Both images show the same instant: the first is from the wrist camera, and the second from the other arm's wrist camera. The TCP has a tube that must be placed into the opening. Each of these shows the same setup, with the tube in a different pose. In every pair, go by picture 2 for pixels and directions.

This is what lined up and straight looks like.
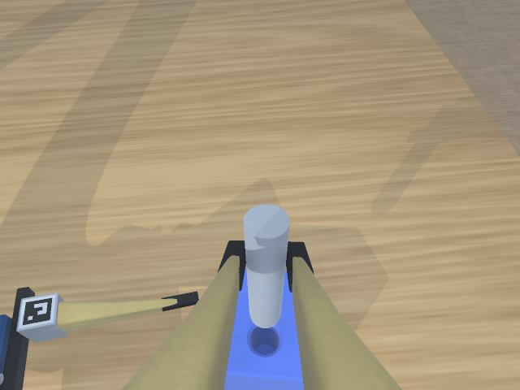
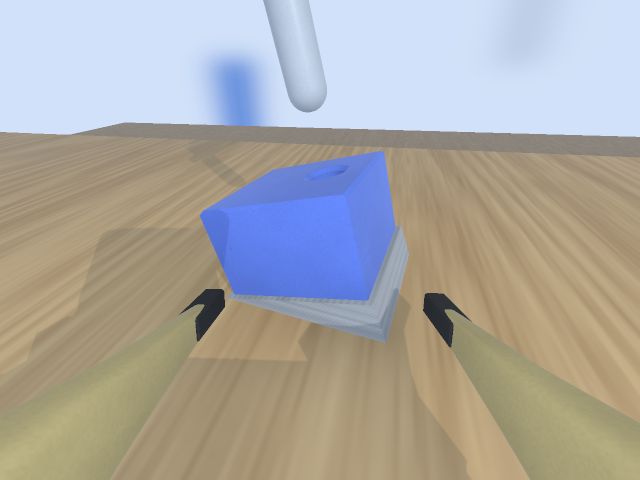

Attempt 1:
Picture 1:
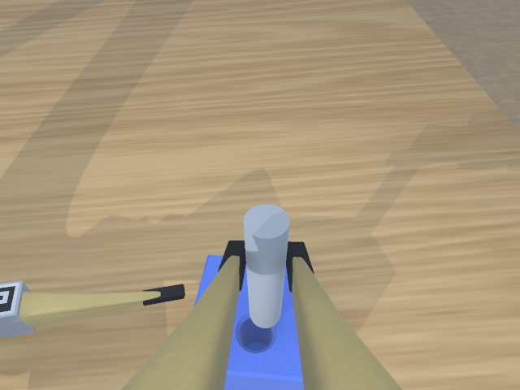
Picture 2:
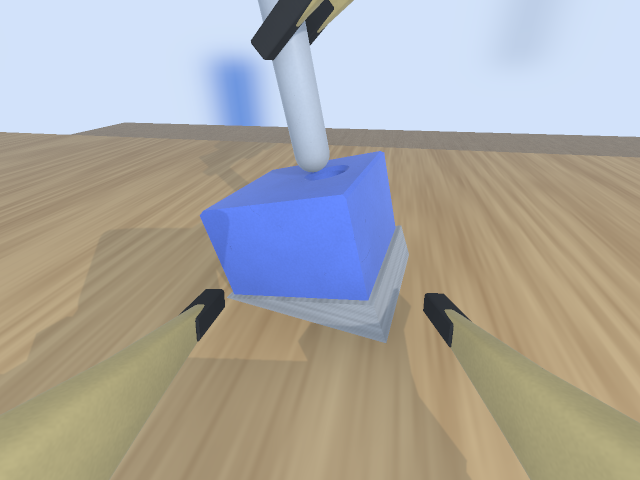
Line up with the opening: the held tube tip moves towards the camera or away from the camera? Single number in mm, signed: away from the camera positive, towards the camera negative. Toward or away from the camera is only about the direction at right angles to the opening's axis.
-6.0

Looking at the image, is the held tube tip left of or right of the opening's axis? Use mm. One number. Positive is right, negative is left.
-4.3

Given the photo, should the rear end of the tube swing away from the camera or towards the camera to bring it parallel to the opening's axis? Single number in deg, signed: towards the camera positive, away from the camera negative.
-1
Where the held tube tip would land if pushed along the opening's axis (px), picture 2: (315, 172)

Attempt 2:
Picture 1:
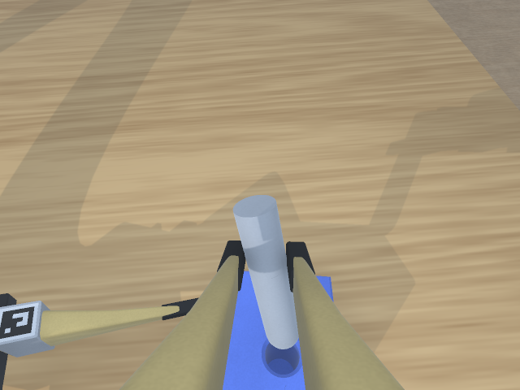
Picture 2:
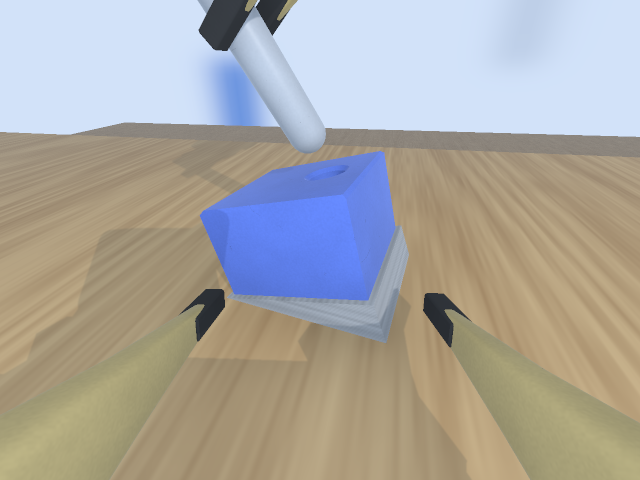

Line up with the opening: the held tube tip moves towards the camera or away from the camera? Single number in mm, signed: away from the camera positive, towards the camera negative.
-1.4

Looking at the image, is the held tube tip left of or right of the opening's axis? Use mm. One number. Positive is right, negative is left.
-1.7

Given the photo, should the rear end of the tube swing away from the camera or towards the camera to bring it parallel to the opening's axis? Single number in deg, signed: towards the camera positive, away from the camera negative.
-5
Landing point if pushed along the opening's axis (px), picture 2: (322, 172)

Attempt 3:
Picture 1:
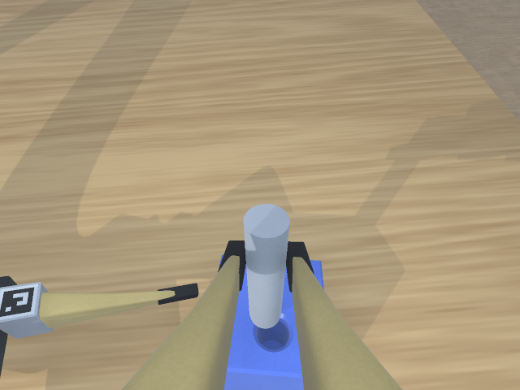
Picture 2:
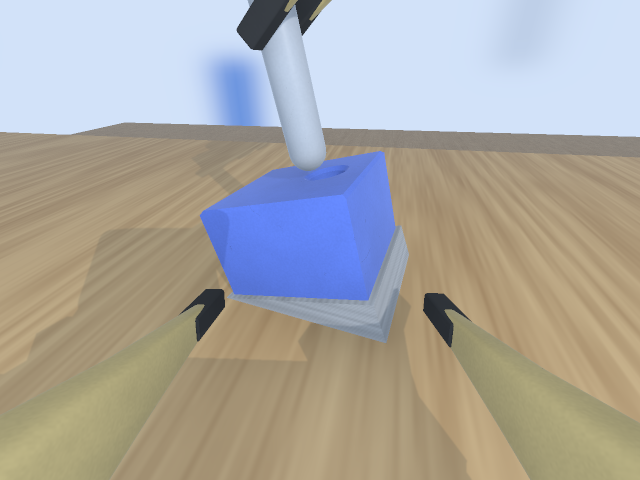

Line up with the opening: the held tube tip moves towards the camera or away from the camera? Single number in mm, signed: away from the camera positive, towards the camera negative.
2.0

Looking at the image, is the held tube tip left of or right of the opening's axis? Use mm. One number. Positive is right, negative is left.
-5.5

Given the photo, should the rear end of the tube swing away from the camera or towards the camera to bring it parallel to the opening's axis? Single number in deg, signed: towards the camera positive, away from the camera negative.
0
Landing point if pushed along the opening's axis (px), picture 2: (313, 176)
